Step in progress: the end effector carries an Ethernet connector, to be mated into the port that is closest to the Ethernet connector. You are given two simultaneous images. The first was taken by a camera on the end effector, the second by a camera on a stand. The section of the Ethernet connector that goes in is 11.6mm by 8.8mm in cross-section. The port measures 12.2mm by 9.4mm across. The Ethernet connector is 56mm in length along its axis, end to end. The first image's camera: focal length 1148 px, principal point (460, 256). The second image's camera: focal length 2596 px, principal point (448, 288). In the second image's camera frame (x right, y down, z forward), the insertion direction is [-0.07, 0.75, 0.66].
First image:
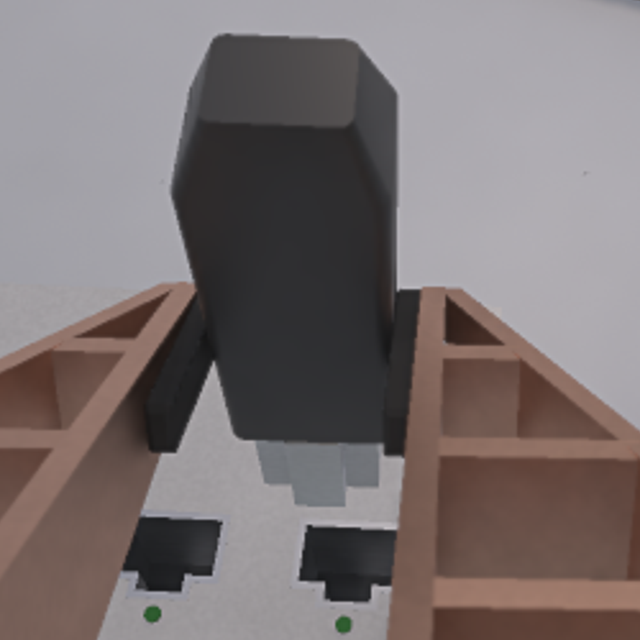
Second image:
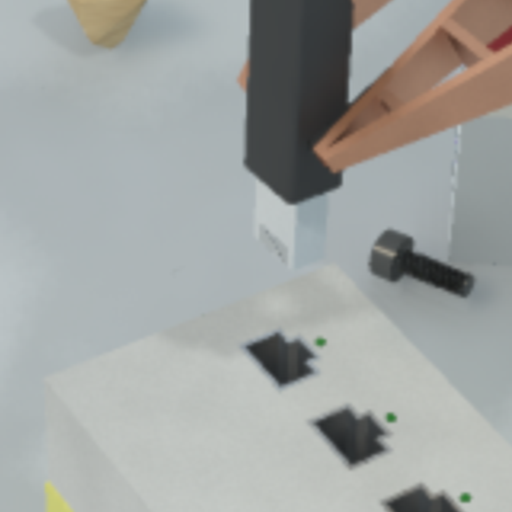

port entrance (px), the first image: (352, 555)
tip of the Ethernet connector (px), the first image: (324, 457)
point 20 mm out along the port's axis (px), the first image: (339, 482)
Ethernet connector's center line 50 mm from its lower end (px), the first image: (288, 145)
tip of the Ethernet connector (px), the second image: (289, 248)
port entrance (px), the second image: (279, 359)
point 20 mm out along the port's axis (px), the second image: (282, 275)
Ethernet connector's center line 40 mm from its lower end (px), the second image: (299, 51)
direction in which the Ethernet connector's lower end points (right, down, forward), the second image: [-0.08, 0.79, 0.61]
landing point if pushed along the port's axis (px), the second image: (284, 361)
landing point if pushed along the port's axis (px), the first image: (343, 558)
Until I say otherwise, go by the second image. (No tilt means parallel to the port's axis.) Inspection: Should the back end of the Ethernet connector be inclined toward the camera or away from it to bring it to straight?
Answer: The back end should be inclined 4° toward the camera.
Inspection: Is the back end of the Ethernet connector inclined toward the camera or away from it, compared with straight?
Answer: The back end is inclined 4° away from the camera.
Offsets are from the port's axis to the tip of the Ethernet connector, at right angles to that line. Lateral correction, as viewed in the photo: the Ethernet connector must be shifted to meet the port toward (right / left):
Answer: Left
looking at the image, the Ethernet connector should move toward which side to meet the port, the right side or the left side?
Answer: the left side
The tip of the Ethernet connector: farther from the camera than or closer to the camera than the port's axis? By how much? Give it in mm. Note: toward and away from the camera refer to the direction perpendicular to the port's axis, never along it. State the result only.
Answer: closer, 1 mm
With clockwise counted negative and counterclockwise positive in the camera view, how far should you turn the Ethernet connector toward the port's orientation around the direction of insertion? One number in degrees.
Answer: -2°
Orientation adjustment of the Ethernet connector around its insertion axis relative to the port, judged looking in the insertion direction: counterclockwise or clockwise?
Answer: clockwise
